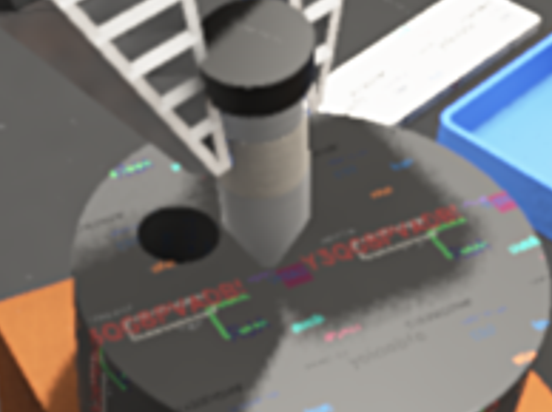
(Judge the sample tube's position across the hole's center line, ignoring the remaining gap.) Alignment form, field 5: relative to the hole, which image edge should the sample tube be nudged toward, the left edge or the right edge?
Left edge

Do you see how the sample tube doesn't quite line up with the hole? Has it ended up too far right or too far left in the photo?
It's ended up too far right.

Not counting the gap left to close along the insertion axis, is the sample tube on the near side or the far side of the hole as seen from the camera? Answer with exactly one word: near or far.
near

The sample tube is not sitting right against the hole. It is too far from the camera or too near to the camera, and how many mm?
Too near to the camera, by 13.4 mm.

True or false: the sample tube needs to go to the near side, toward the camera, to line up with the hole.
False

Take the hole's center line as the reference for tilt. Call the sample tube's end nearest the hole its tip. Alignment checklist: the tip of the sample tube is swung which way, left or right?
right

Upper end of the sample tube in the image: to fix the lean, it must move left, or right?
right

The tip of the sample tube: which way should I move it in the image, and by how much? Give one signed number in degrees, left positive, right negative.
7°

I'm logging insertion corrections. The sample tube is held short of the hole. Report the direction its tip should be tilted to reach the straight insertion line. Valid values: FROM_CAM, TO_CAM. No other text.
TO_CAM

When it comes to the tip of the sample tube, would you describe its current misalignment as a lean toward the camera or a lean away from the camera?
Away

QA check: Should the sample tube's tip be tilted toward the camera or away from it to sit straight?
The tip should be tilted 9° toward the camera.
